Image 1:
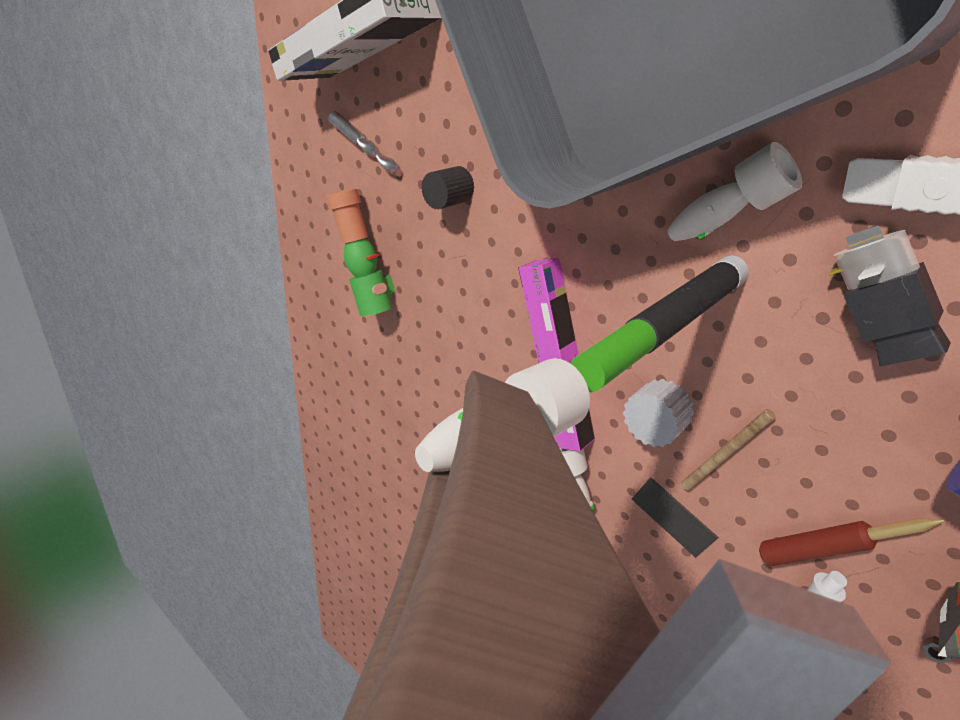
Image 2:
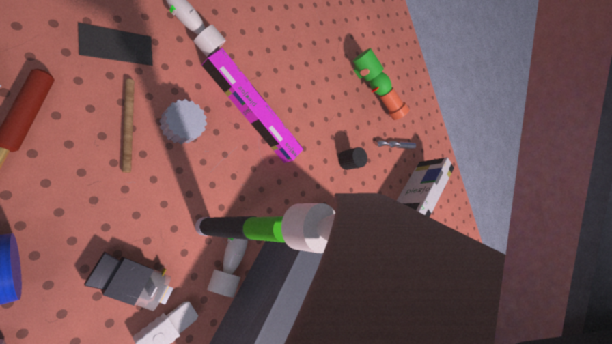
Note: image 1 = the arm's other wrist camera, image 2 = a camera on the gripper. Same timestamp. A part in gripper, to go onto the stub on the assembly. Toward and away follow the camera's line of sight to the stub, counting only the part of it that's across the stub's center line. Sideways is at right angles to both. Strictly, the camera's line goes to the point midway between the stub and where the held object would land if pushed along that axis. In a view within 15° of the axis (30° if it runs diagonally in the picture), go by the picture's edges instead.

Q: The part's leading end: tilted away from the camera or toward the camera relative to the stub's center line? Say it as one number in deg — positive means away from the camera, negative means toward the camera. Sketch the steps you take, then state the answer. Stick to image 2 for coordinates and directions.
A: If it were straight, the part would be seen about 34° from end-on
It's seen about 40° from end-on
Its tail end leans 40 - 34 = 6° away from the camera, so its leading end points toward the camera
=> -6
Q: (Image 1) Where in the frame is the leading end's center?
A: (561, 392)
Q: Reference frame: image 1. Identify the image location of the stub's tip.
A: (586, 373)
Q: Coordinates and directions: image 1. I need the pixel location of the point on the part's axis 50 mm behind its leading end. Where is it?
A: (442, 449)
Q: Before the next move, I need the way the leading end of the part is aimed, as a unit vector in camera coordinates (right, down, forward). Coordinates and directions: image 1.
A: [0.70, -0.26, 0.66]
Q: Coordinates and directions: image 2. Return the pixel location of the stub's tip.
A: (284, 229)
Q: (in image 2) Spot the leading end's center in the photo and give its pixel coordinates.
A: (299, 226)
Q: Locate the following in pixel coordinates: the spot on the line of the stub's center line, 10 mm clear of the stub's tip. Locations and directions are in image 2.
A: (295, 229)
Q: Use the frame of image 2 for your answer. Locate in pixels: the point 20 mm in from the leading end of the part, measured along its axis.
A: (328, 228)
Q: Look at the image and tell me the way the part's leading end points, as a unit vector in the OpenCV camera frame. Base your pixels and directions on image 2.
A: [-0.65, 0.08, 0.75]
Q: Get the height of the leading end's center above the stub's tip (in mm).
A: 13.2 mm
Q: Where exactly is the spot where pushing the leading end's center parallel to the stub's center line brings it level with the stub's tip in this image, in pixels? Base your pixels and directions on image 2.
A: (284, 226)
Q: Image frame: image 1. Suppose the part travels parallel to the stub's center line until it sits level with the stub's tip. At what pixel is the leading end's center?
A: (583, 376)
